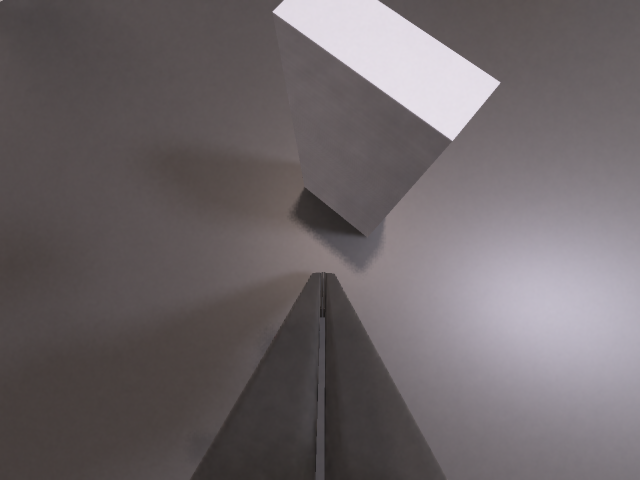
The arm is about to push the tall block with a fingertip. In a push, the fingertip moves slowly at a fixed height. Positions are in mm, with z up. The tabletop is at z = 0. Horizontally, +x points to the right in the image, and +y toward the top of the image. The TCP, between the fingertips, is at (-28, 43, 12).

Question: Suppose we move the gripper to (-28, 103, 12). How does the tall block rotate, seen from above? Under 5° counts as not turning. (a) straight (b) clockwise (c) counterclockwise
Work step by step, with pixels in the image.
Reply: The push goes from (323, 276) to (323, 171).
In the image, it goes mostly up.
The center of mass is at (354, 160). Projected to the push's height, it's at (346, 194).
The push's line passes left of the center of mass.
Pushing up, left of the center of mass, turns it clockwise.
Answer: b

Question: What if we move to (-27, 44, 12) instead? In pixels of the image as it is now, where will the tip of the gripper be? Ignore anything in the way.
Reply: (326, 275)
